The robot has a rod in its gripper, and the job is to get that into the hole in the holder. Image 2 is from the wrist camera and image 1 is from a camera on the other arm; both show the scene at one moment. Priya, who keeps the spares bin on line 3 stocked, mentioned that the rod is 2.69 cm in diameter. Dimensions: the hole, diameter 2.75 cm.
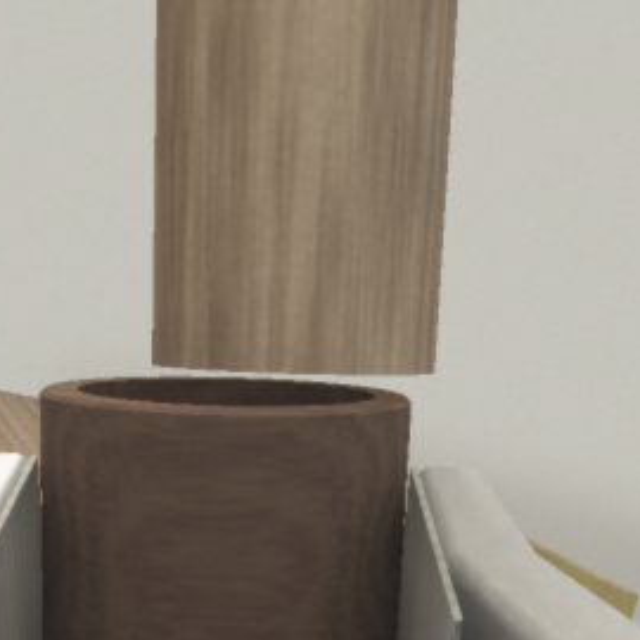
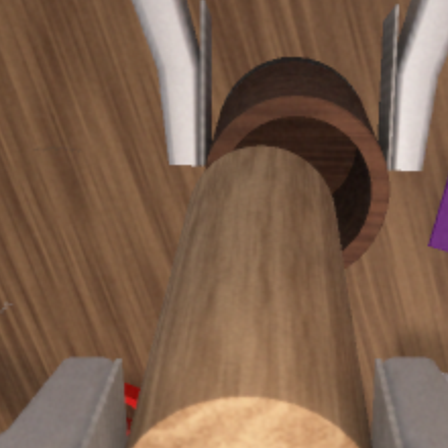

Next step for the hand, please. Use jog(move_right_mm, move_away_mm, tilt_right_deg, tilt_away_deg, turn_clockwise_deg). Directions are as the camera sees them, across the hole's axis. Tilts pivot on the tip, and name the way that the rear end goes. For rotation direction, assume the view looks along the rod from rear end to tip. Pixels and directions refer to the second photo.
jog(6.2, -4.3, 0, -2, 0)
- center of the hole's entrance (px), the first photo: [226, 390]
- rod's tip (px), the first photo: [292, 368]
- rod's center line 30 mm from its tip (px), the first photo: [304, 31]
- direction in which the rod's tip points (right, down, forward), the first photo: [-0.03, 0.98, 0.21]
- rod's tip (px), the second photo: [261, 221]
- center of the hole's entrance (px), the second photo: [296, 194]
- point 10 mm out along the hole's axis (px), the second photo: [296, 209]
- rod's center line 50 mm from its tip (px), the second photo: [255, 335]
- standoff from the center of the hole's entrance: 1.9 mm
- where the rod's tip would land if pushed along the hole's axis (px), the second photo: [261, 218]
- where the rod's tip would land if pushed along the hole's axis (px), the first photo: [291, 388]
